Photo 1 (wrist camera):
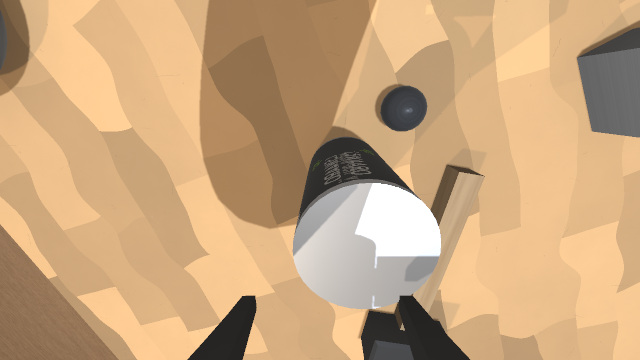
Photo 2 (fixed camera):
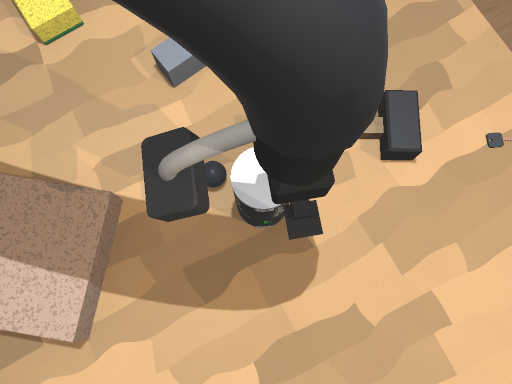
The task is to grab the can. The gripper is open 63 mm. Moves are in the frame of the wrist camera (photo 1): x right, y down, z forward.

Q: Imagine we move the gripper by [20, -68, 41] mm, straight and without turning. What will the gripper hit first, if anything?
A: The can

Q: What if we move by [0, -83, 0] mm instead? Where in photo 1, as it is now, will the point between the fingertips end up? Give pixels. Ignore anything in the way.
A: [327, 112]

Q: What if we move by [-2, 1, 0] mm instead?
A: [323, 303]

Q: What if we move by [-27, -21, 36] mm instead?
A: [278, 235]

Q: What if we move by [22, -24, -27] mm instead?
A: [394, 268]
